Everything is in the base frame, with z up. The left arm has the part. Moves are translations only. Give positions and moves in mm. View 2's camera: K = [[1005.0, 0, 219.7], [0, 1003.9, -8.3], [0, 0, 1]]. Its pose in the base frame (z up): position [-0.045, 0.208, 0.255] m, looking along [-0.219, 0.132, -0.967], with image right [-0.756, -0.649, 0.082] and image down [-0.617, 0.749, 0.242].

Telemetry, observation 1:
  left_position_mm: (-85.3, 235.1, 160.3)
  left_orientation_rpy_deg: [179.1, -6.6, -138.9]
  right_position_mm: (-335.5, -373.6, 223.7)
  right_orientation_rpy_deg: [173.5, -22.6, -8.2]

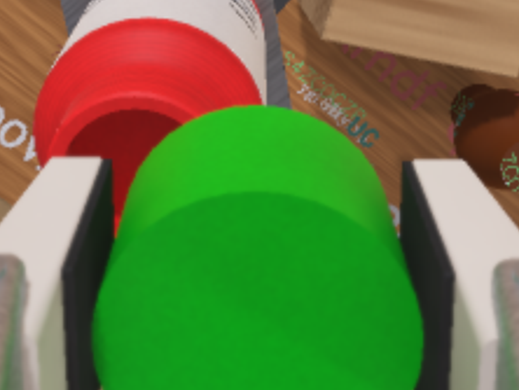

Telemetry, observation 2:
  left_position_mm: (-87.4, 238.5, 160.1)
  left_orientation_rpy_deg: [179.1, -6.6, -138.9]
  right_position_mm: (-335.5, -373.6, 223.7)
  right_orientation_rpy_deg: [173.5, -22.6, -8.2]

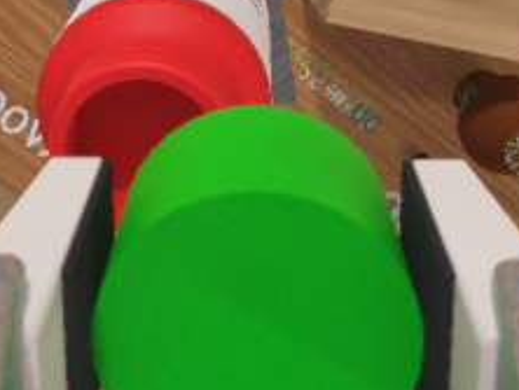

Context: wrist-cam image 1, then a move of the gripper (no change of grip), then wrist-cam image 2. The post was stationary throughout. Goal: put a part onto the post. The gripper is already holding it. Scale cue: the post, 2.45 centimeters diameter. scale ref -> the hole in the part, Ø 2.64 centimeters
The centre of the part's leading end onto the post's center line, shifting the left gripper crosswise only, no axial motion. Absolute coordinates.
(-75.6, 247.4, 158.4)
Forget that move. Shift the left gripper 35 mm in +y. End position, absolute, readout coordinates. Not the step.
(-87.4, 273.5, 160.1)
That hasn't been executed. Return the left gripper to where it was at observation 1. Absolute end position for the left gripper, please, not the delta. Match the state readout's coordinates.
(-85.3, 235.1, 160.3)
